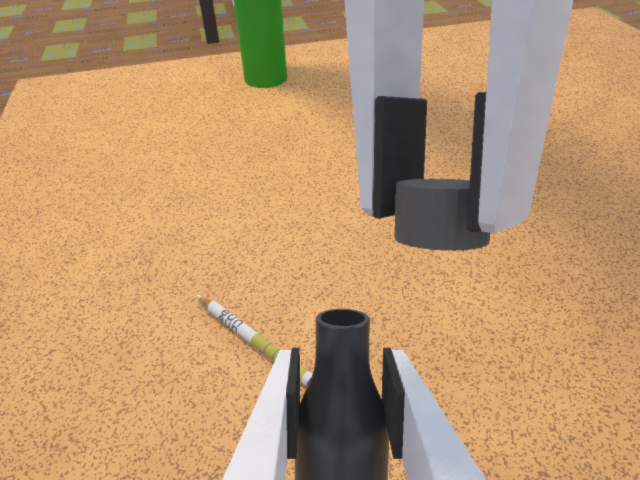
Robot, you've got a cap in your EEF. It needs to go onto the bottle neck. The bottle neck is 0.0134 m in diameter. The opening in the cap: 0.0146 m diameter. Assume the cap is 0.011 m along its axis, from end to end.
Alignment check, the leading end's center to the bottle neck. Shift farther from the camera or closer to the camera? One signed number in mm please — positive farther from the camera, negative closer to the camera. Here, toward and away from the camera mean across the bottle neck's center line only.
15
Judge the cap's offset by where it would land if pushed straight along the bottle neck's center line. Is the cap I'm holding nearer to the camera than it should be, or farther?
It's nearer than it should be.
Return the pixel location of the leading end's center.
(441, 239)
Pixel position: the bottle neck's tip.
(342, 317)
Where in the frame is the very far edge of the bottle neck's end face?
(345, 308)
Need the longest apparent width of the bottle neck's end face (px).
54 px
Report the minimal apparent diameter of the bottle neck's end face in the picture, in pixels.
20 px
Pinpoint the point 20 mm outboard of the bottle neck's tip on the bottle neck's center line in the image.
(343, 237)
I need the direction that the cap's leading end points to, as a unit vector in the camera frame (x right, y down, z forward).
[0.00, 0.98, 0.22]
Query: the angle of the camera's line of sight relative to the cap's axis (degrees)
77.8°
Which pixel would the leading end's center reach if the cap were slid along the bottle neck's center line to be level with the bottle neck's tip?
(435, 348)
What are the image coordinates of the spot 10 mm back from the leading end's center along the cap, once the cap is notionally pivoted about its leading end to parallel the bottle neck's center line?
(443, 190)
